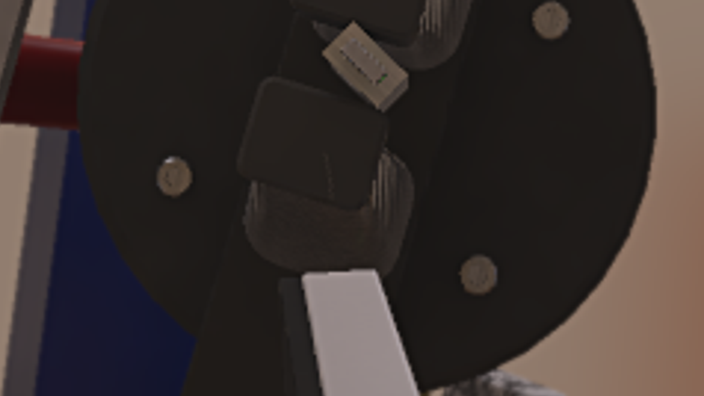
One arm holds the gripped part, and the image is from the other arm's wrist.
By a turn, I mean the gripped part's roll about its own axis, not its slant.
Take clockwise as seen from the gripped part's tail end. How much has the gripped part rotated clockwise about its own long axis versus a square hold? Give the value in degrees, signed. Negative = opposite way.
-28.0
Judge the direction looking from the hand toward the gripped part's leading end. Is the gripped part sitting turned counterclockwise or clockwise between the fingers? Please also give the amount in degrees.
counterclockwise, 28.0 degrees
